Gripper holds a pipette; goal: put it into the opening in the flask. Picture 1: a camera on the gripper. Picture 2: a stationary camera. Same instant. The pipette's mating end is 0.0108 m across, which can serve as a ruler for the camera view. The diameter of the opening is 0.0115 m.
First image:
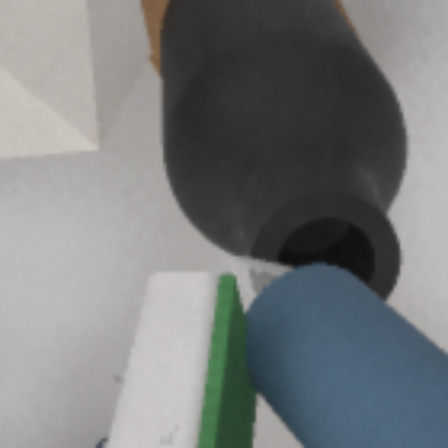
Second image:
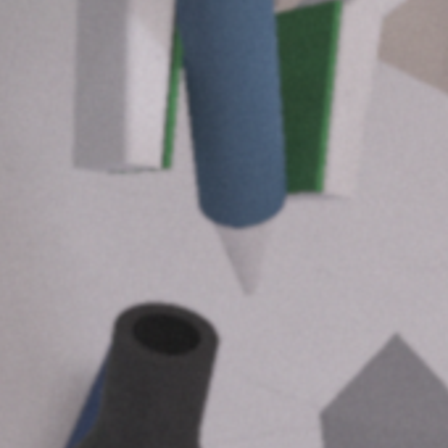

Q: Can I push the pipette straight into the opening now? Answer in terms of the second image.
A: Not yet. Tilt the pipette's rear end 14 degrees right and 8 degrees away from the camera, pivoting on its leading end. Move the pipette 12 mm left. Then push it straight in.
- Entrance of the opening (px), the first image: (326, 264)
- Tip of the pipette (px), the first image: (240, 265)
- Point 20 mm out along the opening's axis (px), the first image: (352, 341)
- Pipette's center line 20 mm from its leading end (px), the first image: (315, 341)
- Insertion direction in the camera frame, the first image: [-0.23, -0.31, 0.92]
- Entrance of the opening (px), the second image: (166, 333)
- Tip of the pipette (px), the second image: (250, 290)
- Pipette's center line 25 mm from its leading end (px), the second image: (238, 162)
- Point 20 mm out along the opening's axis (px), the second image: (186, 230)
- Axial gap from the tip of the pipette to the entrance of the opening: 12 mm
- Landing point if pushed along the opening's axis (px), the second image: (237, 349)
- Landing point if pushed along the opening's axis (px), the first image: (233, 224)
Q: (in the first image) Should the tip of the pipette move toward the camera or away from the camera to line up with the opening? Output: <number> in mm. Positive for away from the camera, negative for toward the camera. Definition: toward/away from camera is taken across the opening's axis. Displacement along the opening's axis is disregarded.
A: 8
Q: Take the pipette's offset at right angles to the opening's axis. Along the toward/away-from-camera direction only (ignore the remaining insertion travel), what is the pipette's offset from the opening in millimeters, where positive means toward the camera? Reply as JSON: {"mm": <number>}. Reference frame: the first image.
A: {"mm": 8}
